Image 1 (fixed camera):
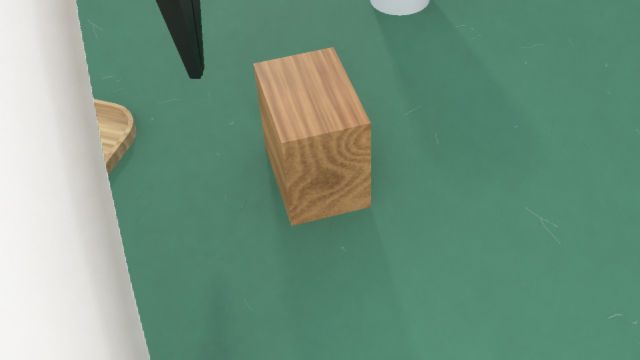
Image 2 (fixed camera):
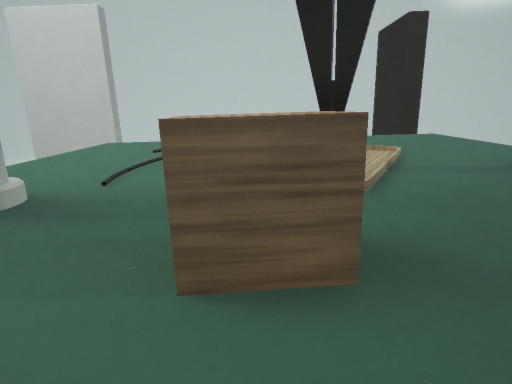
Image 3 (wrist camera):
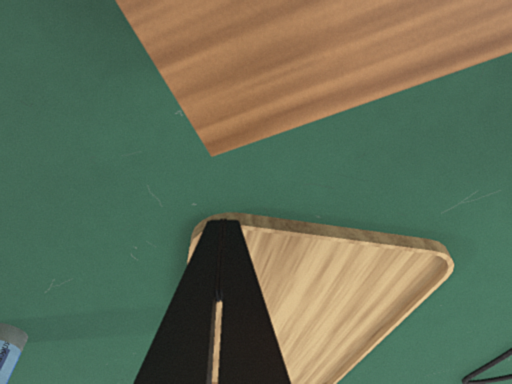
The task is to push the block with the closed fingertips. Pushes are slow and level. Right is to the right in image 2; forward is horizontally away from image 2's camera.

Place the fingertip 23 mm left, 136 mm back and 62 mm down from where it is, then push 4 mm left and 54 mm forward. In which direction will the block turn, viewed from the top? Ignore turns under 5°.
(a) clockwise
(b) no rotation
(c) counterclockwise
c
